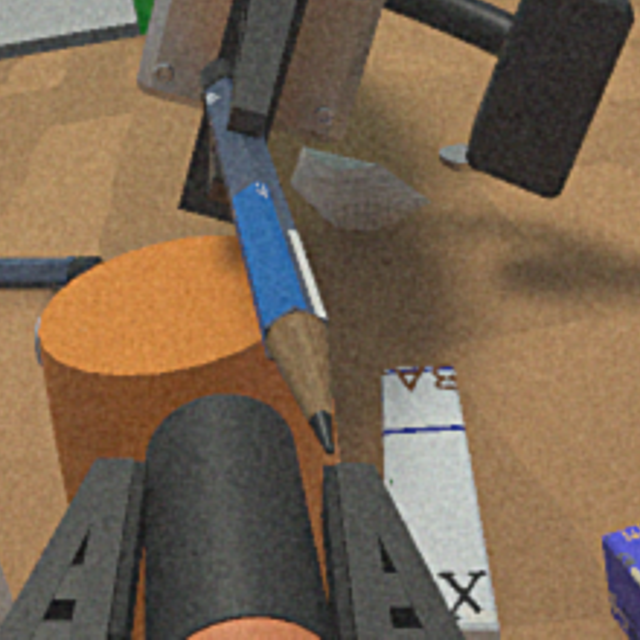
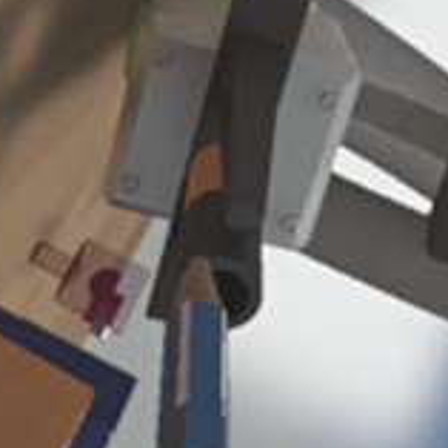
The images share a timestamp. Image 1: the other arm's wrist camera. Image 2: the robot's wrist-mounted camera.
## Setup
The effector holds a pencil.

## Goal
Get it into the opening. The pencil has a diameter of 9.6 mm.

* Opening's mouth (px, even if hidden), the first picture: (220, 457)
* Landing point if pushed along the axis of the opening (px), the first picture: (341, 500)
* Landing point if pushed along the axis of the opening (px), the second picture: (201, 224)
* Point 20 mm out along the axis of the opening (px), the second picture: (214, 375)
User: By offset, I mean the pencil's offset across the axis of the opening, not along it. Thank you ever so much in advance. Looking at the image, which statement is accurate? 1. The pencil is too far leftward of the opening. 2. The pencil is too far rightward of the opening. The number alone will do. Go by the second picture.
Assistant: 1
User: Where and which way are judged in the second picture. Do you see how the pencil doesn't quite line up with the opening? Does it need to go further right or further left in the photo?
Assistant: It needs to go further right.
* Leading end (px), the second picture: (198, 246)
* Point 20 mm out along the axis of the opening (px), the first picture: (207, 328)
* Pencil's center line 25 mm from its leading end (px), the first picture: (285, 301)
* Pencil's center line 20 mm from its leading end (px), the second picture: (196, 334)
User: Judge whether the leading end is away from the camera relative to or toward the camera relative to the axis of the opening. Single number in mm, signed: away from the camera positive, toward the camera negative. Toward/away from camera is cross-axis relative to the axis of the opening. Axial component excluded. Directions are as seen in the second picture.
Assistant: -14
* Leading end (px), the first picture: (330, 452)
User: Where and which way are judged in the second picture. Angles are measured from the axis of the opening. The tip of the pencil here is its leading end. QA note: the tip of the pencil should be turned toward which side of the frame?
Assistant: Right
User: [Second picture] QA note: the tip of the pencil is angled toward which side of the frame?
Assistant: Left
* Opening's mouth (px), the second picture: (218, 295)
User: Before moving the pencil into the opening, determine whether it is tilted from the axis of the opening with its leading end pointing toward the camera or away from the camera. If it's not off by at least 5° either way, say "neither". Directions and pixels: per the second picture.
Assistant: neither
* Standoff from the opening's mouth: 6 mm
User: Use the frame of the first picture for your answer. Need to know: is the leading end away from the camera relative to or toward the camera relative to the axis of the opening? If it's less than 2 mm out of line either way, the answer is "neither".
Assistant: Away
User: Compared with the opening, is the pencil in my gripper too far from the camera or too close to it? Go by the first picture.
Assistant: It's too far from the camera.
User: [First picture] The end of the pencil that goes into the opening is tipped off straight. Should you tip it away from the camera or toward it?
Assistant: toward
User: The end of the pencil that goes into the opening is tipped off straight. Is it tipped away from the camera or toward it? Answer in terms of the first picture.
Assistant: away
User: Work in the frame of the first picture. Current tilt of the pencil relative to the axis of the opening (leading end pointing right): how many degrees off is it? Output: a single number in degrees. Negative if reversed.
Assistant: 2
